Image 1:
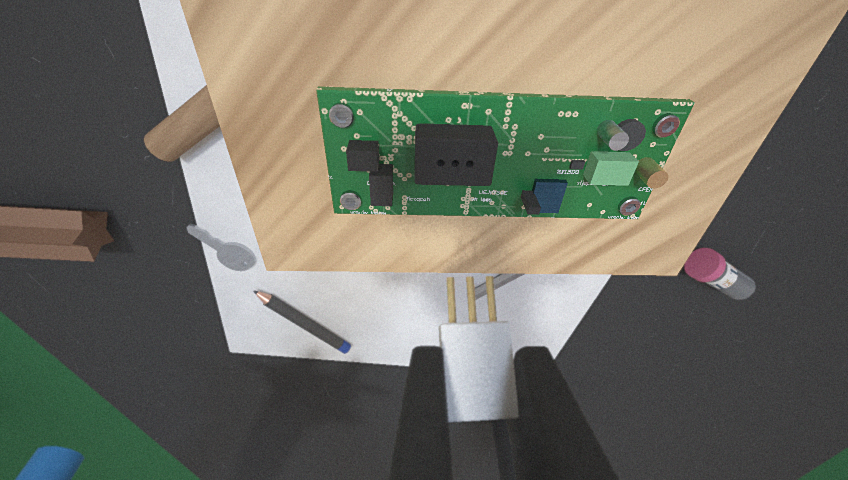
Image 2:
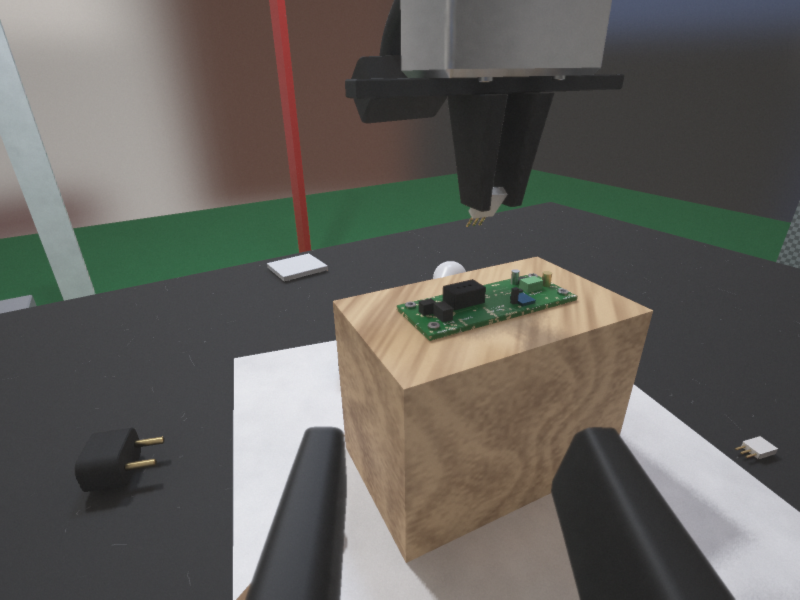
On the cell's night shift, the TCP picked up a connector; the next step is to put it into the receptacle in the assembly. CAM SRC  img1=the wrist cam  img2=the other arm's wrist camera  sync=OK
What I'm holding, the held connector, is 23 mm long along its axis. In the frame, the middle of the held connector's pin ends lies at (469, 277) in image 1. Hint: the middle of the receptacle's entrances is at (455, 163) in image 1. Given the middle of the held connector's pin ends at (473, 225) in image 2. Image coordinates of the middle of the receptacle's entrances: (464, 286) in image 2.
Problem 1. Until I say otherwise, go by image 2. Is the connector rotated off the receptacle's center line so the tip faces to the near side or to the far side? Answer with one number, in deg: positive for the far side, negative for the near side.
28
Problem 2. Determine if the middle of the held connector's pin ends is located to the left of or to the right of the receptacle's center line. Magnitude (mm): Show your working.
Tip at (473, 225), receptacle at (464, 286)
Gap along the axis ≈ 33.8 mm
Pushed straight in, it lands at (469, 289)
Its miss has a component of 5.4 px right
Scale that way ≈ 1.97 px/mm
Offset = 5.4 / 1.97 = 2.7 mm
Final answer: 2.7 mm right
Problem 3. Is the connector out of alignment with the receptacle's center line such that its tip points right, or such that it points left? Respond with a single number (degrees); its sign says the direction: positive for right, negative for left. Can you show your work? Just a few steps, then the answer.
Tip at (473, 225)
20 mm back along its center line: (492, 195)
If it were straight, that would be at (476, 182)
The difference has a component of 16.4 px right
At about 2.26 px/mm, that's 16.4 / 2.26 = 7.3 mm
Its rear end leans asin(7.3 / 20) = 21° that way, so its tip points left
Final answer: -21
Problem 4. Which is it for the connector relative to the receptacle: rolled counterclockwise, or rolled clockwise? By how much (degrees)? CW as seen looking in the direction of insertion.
0°
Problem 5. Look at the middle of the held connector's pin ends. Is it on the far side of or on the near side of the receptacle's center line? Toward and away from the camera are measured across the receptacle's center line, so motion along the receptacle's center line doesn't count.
near side
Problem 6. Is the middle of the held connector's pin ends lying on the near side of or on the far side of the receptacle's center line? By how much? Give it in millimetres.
3.5 mm to the near side
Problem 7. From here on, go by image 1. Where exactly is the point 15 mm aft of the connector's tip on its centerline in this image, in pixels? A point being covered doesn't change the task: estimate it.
(476, 366)
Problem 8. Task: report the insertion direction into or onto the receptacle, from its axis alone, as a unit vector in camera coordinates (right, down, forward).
[-0.03, -0.63, 0.77]
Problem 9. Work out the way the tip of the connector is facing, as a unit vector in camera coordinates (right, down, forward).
[-0.04, -0.96, 0.27]
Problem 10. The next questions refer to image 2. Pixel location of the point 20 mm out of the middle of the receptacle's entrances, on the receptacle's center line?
(466, 249)
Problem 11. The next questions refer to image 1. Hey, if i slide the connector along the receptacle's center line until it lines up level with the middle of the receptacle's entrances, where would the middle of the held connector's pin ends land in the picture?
(454, 180)
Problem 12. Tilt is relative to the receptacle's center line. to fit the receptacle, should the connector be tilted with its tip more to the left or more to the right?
left
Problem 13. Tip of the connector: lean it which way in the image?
Left
